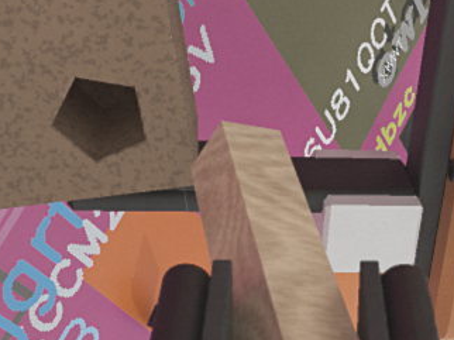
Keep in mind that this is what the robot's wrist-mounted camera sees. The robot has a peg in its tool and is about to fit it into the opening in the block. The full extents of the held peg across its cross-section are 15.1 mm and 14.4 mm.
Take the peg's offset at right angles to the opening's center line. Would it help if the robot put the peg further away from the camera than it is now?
Yes
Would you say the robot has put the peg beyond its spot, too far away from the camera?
No
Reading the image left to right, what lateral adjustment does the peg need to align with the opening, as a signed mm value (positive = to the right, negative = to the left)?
-23.4 mm
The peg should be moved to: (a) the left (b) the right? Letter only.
a
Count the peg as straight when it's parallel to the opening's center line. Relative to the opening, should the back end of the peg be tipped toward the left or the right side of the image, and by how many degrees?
Toward the left side, 6.2 degrees
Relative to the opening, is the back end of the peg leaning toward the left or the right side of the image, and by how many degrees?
Toward the right side, 6.2 degrees
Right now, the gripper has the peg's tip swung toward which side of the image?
Left
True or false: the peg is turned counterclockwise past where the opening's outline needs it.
False
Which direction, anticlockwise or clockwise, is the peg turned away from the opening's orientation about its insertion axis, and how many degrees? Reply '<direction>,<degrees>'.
clockwise,3.0
